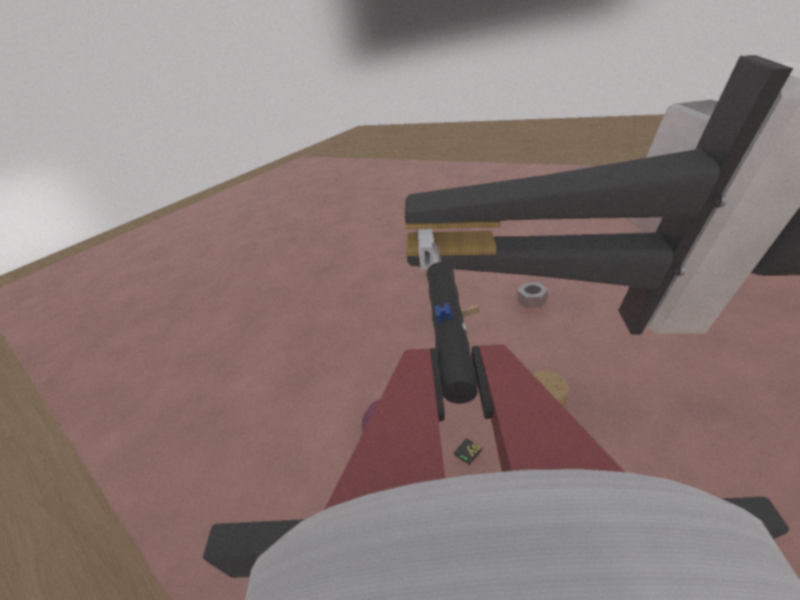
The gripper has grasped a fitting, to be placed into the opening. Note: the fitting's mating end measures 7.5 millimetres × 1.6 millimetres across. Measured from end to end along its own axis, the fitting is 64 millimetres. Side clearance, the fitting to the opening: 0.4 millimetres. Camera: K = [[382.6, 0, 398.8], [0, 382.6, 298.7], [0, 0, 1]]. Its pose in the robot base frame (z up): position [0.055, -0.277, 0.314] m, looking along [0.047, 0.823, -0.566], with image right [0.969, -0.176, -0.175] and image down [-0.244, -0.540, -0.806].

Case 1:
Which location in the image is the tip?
(436, 249)
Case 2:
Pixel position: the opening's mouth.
(427, 258)
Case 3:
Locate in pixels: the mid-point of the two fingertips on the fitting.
(453, 350)
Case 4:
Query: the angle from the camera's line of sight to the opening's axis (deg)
37.5°
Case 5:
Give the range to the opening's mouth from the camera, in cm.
15.8 cm
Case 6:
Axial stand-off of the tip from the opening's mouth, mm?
6.7 mm
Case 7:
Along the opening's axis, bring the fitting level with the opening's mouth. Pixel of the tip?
(434, 239)
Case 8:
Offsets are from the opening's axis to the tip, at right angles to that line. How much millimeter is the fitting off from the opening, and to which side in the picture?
3.8 mm to the right
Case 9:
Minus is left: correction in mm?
-3.8 mm
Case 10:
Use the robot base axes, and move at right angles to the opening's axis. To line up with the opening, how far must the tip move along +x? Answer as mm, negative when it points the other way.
-3.5
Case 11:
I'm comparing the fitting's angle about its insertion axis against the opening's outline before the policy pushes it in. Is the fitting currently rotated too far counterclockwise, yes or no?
Yes.
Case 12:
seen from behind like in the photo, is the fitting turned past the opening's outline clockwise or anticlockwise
anticlockwise
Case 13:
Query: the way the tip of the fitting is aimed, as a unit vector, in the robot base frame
[0.17, 0.97, 0.14]
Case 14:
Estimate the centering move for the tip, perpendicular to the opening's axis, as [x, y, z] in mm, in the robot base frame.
[-3.5, 1.9, -8.9]
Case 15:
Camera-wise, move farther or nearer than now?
Farther
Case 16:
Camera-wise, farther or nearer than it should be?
Nearer
